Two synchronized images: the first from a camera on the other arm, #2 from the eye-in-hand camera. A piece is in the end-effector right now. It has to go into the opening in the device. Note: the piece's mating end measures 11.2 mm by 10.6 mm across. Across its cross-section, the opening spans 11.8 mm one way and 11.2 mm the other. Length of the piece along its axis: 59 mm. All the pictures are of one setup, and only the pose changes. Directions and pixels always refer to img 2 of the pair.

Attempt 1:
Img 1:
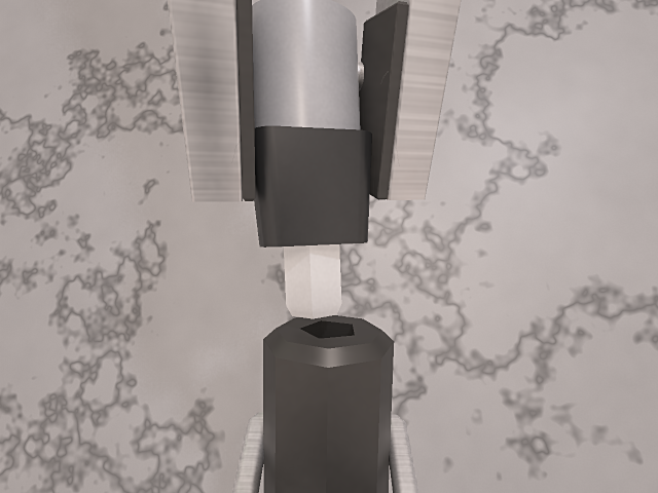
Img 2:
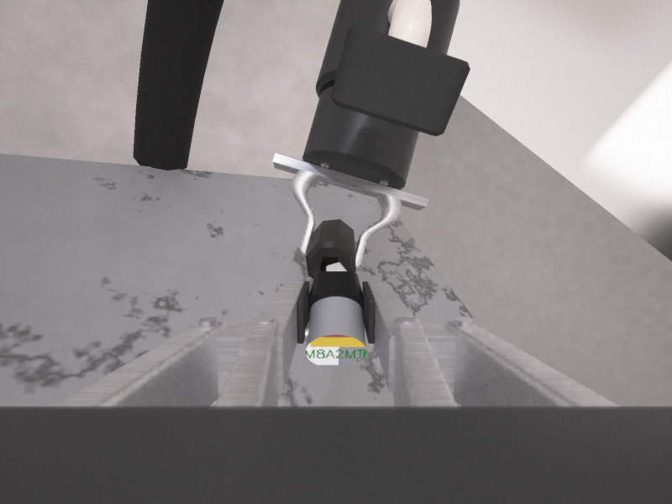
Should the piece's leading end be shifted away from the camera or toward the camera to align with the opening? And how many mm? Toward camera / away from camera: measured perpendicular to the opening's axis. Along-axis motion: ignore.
0 mm

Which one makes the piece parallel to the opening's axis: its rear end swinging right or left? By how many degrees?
2° left

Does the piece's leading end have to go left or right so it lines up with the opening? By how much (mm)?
3 mm left
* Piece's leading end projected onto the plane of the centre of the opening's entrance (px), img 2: (336, 267)

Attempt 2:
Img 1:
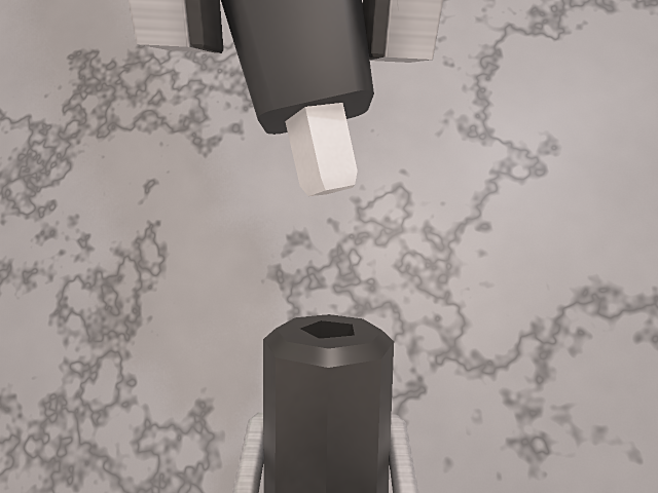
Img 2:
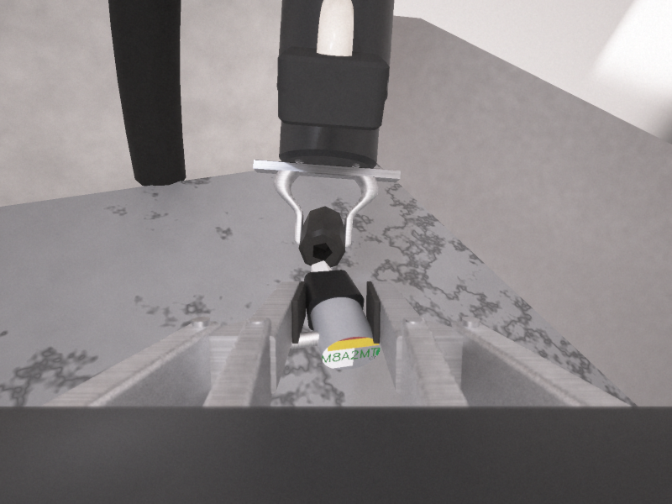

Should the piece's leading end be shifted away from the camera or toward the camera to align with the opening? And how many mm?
5 mm away

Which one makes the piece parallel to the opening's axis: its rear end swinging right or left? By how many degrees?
14° left

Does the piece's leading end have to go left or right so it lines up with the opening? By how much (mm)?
0 mm
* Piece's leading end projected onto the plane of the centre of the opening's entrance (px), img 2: (321, 244)

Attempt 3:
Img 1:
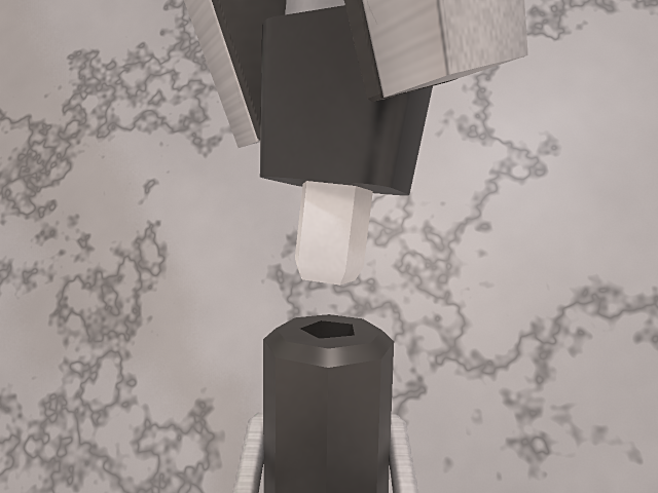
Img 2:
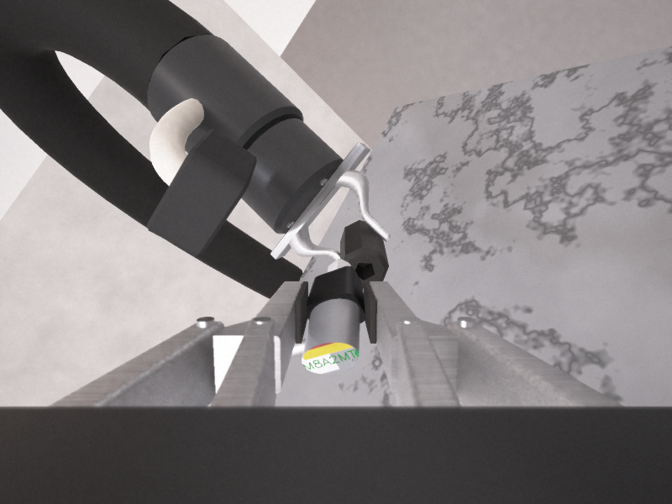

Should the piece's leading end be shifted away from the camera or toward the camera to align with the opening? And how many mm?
12 mm away

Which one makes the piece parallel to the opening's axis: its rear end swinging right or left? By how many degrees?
4° right

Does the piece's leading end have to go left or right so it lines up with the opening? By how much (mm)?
12 mm right
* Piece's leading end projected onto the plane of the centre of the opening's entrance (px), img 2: (340, 252)

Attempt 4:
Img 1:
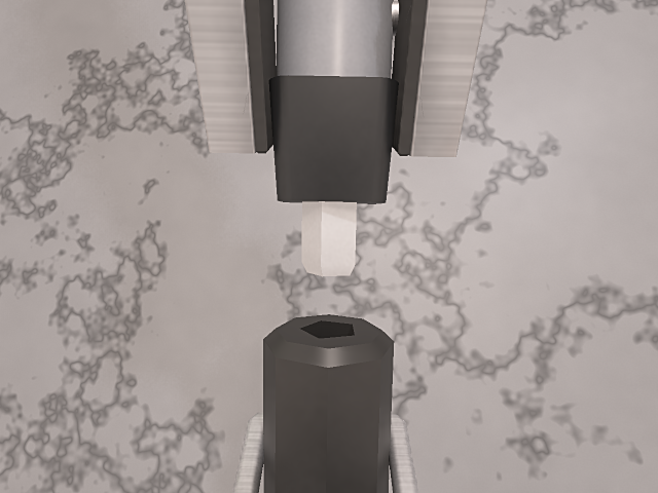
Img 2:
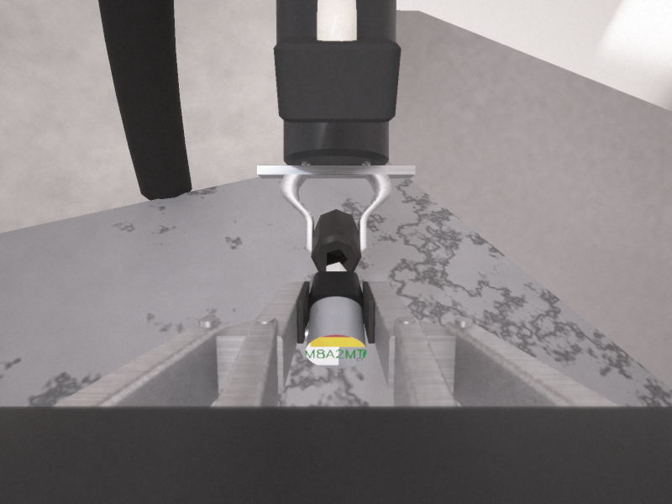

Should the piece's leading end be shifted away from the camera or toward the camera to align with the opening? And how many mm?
0 mm

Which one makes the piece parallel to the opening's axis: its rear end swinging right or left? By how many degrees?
0°

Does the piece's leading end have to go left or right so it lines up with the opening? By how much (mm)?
0 mm
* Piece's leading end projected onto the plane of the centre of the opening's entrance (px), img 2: (336, 258)
